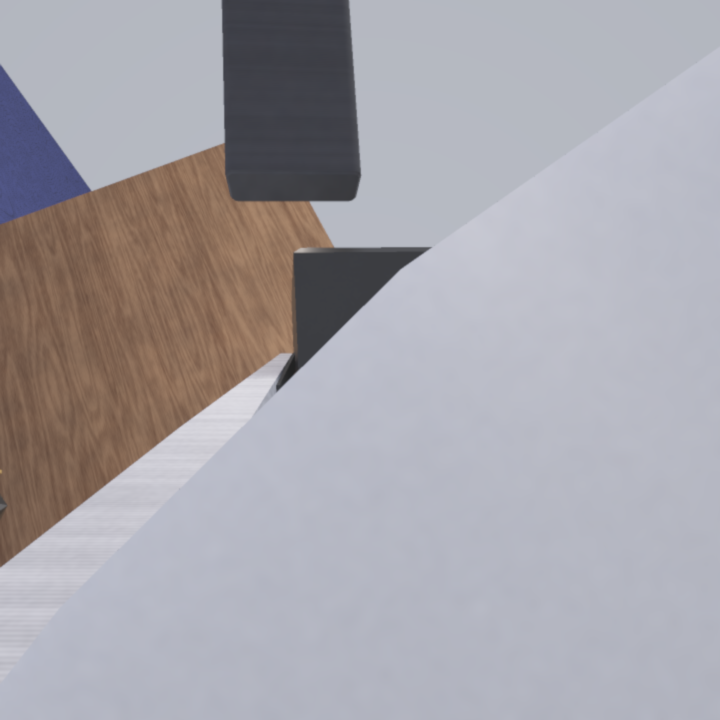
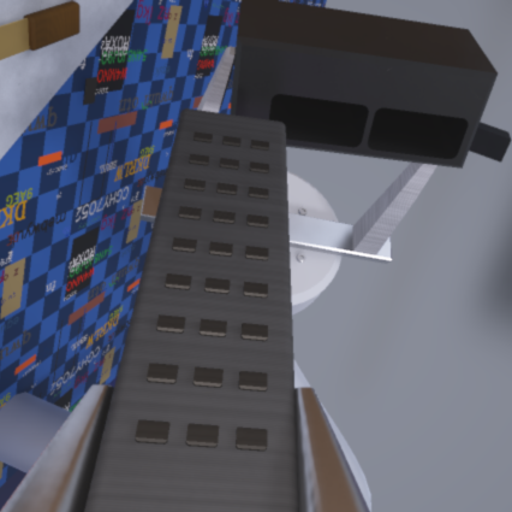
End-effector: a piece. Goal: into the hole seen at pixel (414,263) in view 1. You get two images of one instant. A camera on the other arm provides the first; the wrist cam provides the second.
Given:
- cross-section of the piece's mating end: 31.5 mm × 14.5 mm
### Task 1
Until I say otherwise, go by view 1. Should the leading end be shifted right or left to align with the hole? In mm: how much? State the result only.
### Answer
28 mm right
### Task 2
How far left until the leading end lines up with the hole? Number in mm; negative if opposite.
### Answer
-28
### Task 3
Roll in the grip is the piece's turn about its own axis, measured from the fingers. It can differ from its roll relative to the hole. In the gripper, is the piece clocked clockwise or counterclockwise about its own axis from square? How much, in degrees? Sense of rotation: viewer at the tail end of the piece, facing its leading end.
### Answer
6.3° clockwise
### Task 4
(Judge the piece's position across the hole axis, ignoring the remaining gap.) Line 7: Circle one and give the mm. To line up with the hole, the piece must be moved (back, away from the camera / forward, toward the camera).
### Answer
Back, away from the camera, 3 mm
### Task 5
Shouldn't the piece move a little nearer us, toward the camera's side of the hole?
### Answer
No
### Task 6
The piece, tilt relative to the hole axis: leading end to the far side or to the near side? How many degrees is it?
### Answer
0.0°
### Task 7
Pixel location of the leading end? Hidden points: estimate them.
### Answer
(294, 188)
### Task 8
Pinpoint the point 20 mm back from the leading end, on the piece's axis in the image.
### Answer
(291, 113)
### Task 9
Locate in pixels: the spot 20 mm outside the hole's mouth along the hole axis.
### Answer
(408, 186)
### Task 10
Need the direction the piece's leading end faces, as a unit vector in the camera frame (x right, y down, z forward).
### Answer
[0.06, 0.98, -0.17]
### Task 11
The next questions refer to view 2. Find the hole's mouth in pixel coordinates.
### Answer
(317, 121)
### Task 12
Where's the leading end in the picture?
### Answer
(231, 136)
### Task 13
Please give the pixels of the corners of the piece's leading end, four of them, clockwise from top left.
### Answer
(182, 108), (284, 123), (277, 161), (180, 148)
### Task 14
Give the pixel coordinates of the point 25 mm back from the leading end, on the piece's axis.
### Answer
(227, 180)
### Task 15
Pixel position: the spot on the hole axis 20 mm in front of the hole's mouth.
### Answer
(321, 151)
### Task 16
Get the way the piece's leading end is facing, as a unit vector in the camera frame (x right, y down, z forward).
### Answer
[-0.03, -0.67, 0.74]
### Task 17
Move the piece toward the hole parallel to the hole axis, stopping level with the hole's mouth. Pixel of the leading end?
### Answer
(234, 107)
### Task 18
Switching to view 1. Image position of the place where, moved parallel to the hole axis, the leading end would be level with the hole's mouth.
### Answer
(297, 266)
